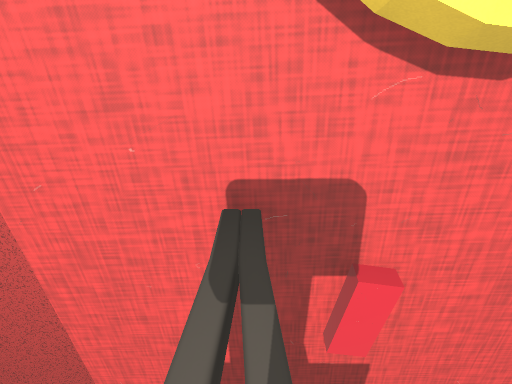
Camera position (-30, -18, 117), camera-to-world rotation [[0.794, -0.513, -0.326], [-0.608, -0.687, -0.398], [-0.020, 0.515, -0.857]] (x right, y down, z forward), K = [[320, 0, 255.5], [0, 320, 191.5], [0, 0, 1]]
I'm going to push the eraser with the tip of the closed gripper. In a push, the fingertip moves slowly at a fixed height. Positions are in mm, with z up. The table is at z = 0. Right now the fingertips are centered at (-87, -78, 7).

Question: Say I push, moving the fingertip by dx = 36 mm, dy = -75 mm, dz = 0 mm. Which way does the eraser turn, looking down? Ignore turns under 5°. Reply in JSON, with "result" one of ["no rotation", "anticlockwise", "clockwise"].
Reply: {"result": "clockwise"}

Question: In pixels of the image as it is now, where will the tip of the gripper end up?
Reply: (397, 286)

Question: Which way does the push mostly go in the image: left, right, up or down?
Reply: right

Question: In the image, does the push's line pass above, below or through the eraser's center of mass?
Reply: Above it

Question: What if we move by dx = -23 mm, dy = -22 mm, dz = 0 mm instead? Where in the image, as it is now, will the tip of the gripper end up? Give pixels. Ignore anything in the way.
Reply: (232, 275)
